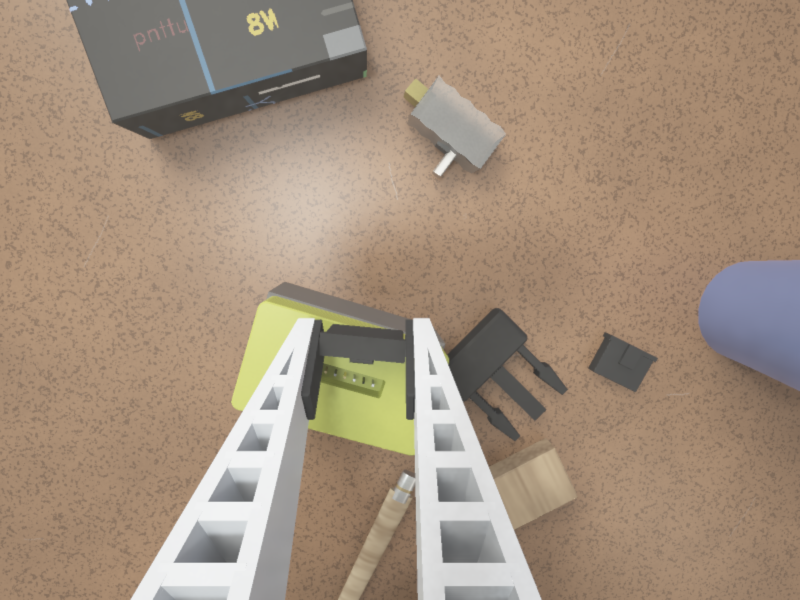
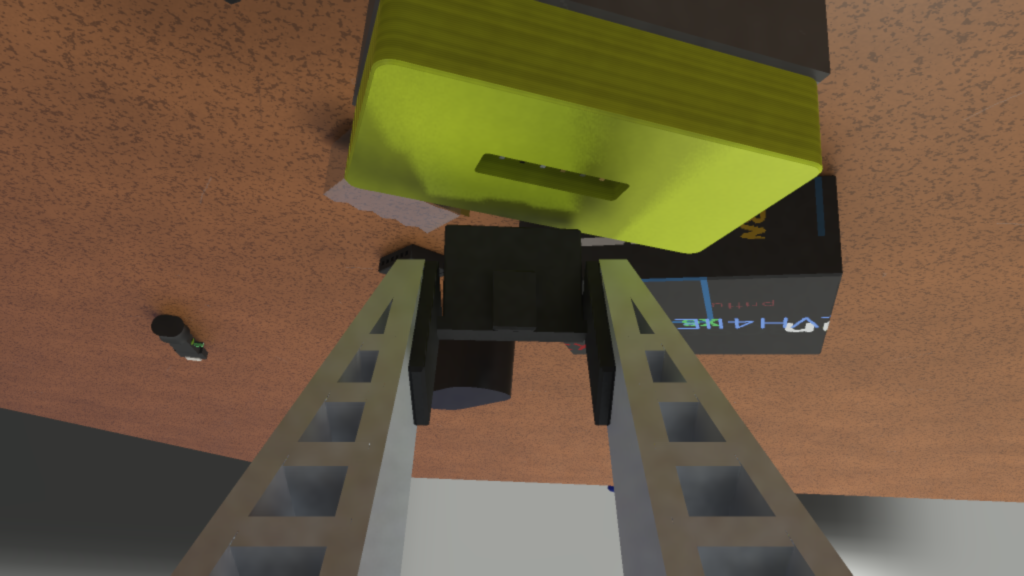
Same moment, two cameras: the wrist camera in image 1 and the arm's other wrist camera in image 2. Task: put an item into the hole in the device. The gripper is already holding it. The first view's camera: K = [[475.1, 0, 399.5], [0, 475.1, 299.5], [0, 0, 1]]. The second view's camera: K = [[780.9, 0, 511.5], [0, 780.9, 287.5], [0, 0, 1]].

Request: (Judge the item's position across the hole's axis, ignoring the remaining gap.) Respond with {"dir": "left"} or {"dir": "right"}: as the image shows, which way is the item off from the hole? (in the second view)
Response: {"dir": "left"}

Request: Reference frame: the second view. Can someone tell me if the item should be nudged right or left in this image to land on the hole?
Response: It should be nudged right.

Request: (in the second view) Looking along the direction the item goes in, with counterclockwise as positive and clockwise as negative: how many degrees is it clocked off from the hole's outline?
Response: 12°

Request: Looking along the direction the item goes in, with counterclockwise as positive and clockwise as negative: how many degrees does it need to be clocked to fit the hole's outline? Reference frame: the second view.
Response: -12°

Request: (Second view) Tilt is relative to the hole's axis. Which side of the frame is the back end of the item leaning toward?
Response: Right

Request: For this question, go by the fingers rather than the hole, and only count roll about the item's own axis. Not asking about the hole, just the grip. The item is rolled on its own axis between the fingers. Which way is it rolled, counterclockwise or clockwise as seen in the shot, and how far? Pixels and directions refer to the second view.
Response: Clockwise, 6°

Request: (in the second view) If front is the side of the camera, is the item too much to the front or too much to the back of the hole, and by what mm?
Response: Too much to the back, 14.3 mm.
